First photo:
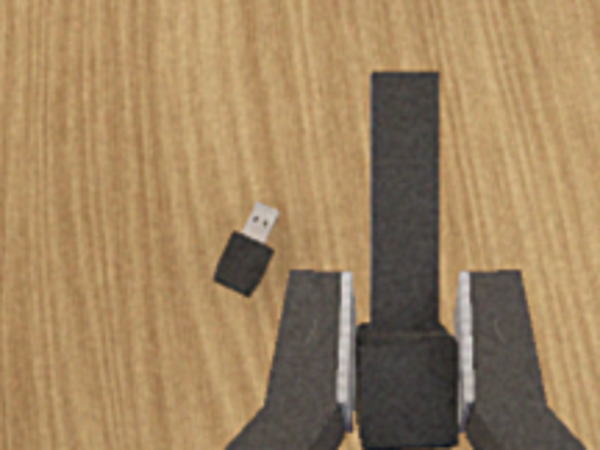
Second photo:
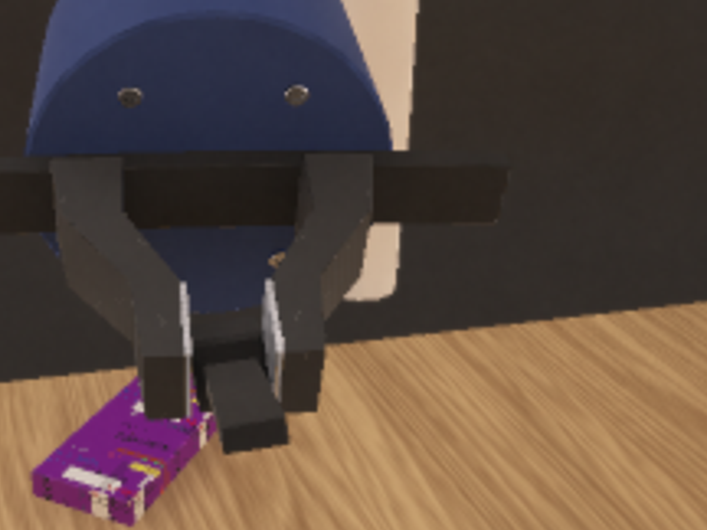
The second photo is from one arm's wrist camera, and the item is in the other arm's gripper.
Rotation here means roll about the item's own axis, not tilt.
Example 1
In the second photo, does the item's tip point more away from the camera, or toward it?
Toward
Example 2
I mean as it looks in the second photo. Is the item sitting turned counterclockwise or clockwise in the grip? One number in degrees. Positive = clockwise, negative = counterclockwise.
-6.7
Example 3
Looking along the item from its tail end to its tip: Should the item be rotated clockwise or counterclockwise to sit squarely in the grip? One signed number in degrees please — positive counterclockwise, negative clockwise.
6.7
